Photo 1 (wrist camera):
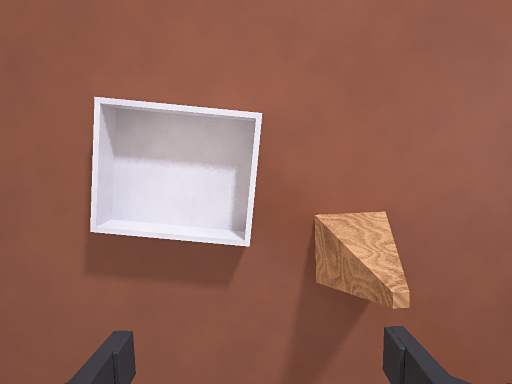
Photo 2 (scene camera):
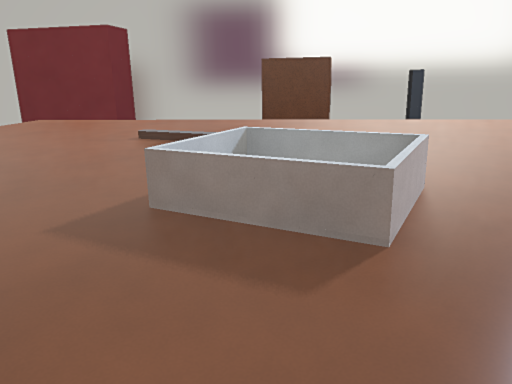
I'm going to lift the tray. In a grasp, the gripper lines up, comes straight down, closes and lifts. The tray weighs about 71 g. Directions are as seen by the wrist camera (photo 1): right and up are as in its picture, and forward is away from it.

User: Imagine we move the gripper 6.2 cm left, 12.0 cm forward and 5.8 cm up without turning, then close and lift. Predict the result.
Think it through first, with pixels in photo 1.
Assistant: Open fingertips: (111, 205) and (245, 202)
Their height above the table: 1.1 cm
Way in: a finger hits the tray at (247, 219).
Answer: A finger hits the tray on the way in.

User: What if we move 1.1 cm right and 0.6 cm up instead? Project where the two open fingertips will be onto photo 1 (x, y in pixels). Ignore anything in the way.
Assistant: (161, 338) and (409, 334)
